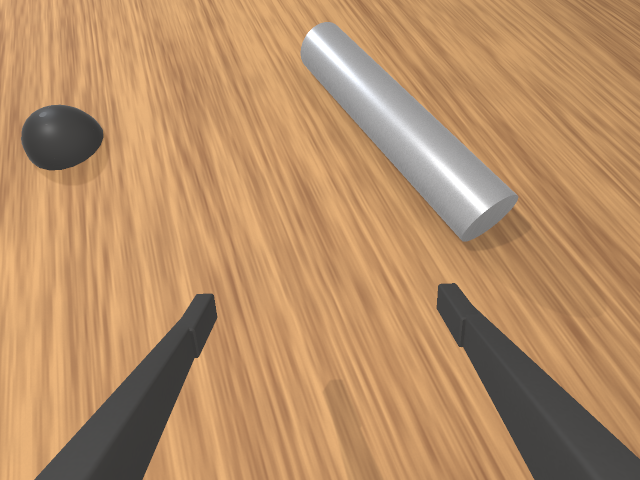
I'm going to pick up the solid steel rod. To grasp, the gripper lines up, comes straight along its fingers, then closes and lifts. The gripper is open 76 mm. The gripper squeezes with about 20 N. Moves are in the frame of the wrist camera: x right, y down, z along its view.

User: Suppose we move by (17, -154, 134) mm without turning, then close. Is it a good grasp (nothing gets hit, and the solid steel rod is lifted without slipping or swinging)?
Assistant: No
